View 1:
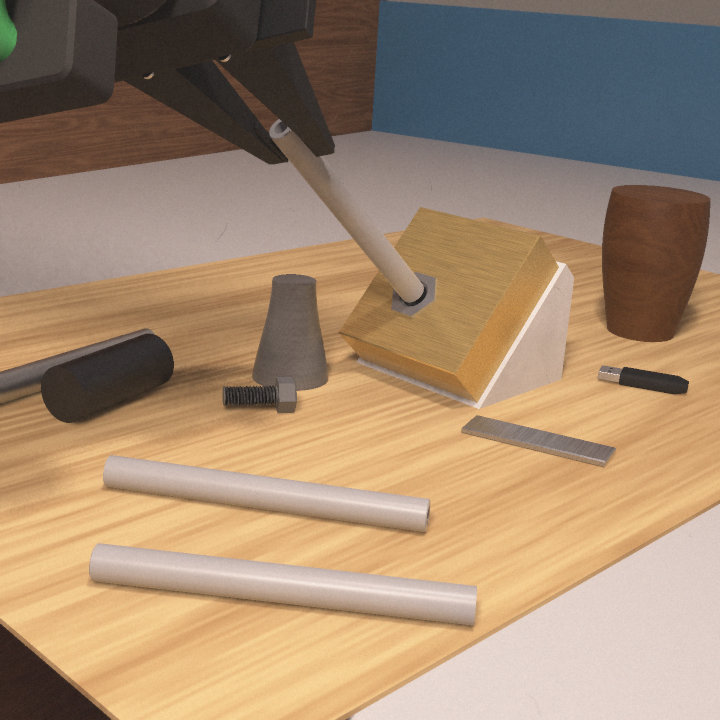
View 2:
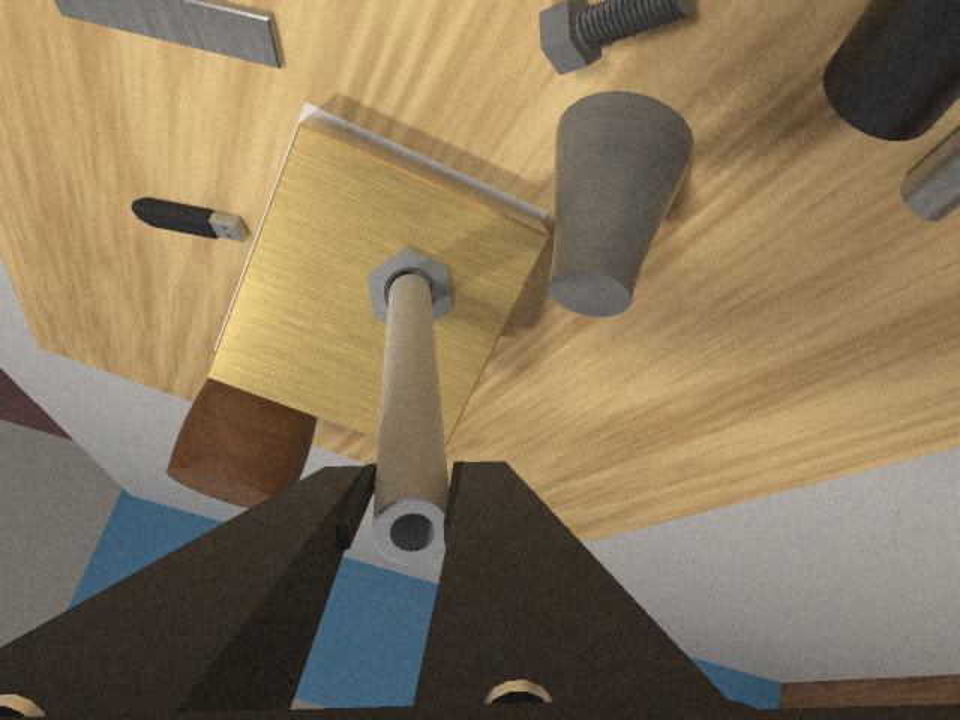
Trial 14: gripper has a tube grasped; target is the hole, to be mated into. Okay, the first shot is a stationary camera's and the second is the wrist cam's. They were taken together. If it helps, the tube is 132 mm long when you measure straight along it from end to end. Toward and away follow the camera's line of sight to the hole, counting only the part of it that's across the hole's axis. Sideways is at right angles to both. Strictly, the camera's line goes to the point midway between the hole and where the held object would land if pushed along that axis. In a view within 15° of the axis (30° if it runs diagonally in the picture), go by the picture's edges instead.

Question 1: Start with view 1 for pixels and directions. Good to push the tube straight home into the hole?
Yes. It's lined up and straight, so push it straight in.
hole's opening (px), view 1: [413, 293]
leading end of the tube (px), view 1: [412, 291]
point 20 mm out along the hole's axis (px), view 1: [396, 272]
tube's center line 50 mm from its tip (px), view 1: [368, 236]
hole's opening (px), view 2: [410, 292]
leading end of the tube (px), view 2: [410, 294]
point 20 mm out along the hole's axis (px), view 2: [409, 312]
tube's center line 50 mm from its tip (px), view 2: [410, 351]
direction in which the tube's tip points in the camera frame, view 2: [-0.09, -0.36, 0.93]
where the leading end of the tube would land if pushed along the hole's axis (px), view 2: [410, 293]
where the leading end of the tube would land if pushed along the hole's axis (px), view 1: [413, 293]
